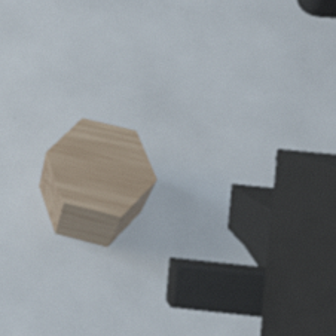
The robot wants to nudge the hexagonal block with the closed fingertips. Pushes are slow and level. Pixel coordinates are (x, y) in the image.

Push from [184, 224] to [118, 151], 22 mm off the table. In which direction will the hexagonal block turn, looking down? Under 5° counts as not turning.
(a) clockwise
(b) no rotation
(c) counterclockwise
c
